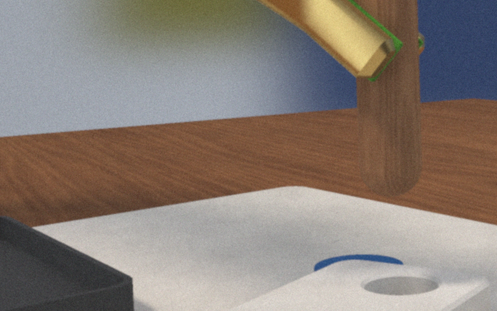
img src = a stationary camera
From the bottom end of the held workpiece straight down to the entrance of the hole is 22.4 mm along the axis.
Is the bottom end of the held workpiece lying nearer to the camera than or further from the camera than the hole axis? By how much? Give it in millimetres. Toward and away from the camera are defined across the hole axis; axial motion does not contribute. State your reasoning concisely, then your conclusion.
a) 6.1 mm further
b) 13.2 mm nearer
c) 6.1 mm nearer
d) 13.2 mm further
Leading end at [391, 195], hole at [401, 283]
Gap along the axis ≈ 22.4 mm
Pushed straight in, it lands at [394, 290]
Its miss has a component of 7.3 px nearer to the camera
Scale that way ≈ 1.2 px/mm
Offset = 7.3 / 1.2 = 6.1 mm
So: c
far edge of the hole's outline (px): [400, 273]
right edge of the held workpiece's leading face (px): [397, 195]
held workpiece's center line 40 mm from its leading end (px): [386, 23]
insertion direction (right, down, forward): [0.03, 1.00, 0.05]
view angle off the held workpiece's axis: 79 degrees
